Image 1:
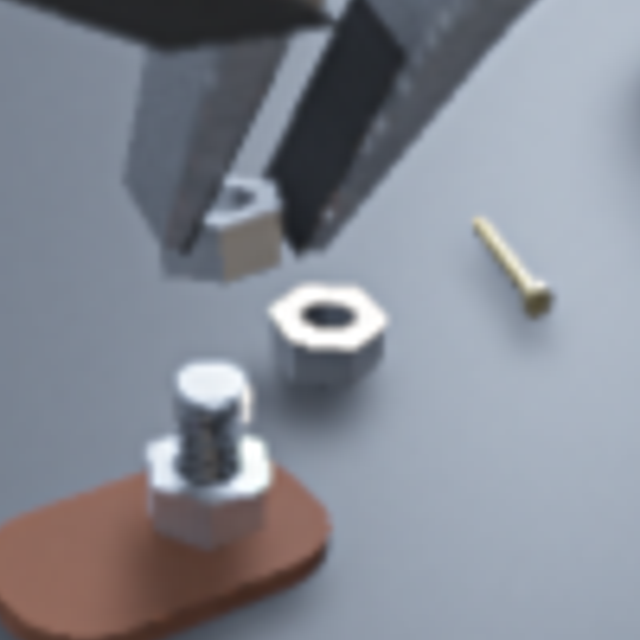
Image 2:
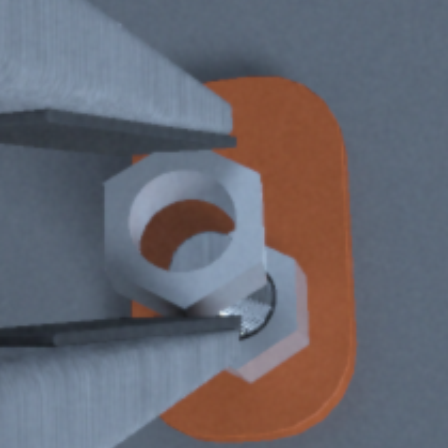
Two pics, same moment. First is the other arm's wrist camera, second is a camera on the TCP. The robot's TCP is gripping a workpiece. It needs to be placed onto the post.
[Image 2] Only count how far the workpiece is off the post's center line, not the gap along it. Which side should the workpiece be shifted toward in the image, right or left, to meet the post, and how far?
Left, 3 mm
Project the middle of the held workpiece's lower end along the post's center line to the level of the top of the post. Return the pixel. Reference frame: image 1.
(217, 367)
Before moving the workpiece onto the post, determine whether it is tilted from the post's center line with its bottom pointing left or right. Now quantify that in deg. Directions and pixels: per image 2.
left, 10°
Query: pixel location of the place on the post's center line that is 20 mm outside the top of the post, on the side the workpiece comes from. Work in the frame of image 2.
(161, 217)
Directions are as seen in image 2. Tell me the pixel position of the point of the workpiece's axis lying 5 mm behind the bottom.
(185, 232)
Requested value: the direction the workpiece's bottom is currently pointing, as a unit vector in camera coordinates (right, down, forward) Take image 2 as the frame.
[0.07, 0.31, 0.95]
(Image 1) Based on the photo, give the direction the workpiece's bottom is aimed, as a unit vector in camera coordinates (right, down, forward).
[0.06, 0.87, 0.50]
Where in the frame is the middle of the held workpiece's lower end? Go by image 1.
(221, 259)
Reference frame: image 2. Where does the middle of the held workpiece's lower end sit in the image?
(190, 247)
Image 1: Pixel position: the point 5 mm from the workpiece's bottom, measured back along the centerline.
(217, 224)
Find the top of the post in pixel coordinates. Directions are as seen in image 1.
(210, 381)
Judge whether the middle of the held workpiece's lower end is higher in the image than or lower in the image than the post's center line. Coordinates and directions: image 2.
lower
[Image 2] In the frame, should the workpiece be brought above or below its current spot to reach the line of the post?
Above
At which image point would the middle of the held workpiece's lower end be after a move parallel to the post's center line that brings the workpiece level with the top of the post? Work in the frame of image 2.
(228, 289)
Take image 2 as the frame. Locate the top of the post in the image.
(207, 269)
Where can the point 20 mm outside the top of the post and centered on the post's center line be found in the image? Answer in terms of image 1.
(214, 256)
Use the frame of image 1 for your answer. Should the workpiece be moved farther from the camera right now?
No
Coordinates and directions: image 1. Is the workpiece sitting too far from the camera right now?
Yes
